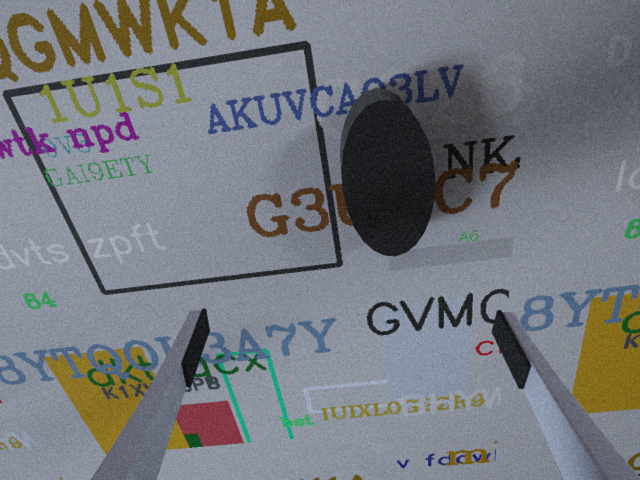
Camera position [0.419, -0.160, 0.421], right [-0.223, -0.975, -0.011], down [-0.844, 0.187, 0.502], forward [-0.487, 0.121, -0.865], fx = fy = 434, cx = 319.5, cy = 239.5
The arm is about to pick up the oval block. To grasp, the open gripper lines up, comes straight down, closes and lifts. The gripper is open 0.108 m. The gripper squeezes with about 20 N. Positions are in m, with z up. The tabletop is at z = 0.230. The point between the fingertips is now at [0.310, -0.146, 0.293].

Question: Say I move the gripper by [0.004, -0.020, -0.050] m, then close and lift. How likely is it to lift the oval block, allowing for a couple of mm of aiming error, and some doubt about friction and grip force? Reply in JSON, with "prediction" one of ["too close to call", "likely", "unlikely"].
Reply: {"prediction": "too close to call"}

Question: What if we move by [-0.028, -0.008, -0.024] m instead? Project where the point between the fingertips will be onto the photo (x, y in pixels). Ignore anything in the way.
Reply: [377, 328]

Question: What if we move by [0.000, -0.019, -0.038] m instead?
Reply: [388, 256]
